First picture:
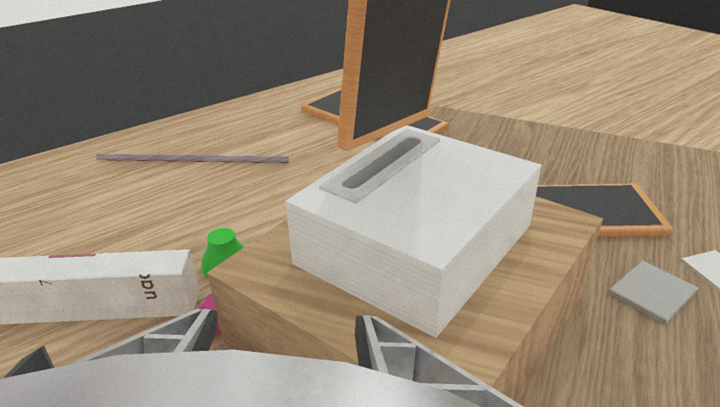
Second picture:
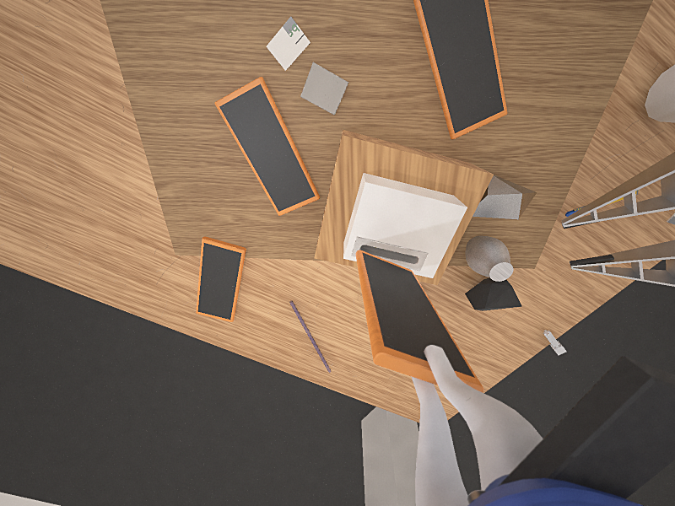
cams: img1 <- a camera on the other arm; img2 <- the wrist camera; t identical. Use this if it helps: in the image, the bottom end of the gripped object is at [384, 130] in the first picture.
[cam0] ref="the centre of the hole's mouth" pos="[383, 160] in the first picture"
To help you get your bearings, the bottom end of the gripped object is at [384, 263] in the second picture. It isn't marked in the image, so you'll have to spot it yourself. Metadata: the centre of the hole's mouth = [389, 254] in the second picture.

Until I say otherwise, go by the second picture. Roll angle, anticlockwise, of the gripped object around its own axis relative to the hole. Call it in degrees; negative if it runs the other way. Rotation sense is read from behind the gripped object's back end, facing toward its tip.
-9

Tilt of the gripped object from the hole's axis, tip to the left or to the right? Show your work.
Tip at [384, 263]
50 mm back along its center line: [395, 291]
If it were straight, that would be at [392, 299]
The difference has a component of 5.0 px to the right
At about 1.45 px/mm, that's 5.0 / 1.45 = 3.4 mm
Its back end leans asin(3.4 / 50) = 4° that way, so its tip points to the left
Answer: left

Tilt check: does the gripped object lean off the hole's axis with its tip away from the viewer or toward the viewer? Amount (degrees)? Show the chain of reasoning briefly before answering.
Tip at [384, 263]
50 mm back along its center line: [395, 291]
If it were straight, that would be at [392, 299]
The difference has a component of 7.0 px toward the viewer
At about 1.14 px/mm, that's 7.0 / 1.14 = 6.1 mm
Its back end leans asin(6.1 / 50) = 7° that way, so its tip points away from the viewer
Answer: away, 7°

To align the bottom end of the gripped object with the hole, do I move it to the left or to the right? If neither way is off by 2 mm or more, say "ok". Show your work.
Tip at [384, 263], hole at [389, 254]
Gap along the axis ≈ 11.9 mm
Pushed straight in, it lands at [382, 256]
Its miss has a component of 6.9 px to the left
Scale that way ≈ 1.12 px/mm
Offset = 6.9 / 1.12 = 6.2 mm
Answer: right

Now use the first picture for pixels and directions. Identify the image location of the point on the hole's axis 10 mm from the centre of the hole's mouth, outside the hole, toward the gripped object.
[383, 140]

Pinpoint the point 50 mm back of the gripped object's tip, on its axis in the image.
[400, 17]

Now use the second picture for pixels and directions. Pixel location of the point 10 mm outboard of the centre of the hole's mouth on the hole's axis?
[391, 260]

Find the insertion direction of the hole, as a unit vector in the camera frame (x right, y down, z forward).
[0.03, -0.48, 0.88]

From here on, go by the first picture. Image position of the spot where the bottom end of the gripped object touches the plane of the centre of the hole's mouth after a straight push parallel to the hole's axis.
[384, 153]
